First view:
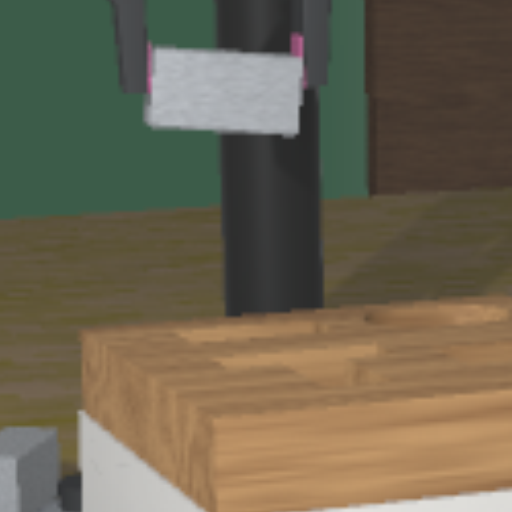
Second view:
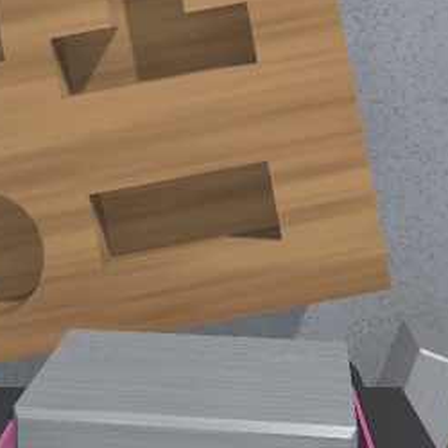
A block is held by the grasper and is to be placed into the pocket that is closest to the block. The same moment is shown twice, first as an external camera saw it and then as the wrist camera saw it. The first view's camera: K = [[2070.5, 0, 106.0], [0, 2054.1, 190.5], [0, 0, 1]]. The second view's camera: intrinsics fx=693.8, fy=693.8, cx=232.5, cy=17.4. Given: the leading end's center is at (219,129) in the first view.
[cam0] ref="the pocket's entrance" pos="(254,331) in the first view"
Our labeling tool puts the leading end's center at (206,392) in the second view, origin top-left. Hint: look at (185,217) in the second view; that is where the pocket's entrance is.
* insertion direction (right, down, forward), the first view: [0.04, 0.99, 0.11]
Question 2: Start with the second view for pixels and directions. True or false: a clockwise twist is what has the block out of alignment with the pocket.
True
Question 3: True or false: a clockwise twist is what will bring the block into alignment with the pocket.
False
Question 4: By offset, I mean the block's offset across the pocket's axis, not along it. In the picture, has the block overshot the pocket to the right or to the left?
It has overshot to the right.
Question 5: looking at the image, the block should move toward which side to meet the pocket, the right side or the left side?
the left side
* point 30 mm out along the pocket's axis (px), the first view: (252,242)
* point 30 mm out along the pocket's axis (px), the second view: (176,254)
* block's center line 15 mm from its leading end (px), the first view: (222,85)
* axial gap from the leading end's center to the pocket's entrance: 67.1 mm
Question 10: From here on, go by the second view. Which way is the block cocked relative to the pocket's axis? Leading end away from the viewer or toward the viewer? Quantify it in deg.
2° toward
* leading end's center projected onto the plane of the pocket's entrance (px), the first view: (225,326)
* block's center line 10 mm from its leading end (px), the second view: (197,425)
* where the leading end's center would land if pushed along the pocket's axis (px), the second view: (215,260)
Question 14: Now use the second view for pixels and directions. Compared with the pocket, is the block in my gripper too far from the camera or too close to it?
It's too far from the camera.
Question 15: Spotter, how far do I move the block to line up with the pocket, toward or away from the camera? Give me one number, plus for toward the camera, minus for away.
+10.5 mm
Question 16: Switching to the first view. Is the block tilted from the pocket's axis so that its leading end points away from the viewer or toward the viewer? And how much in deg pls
2° toward
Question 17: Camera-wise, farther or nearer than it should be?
Farther
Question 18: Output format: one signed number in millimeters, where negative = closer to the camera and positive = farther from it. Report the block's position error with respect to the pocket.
10.6
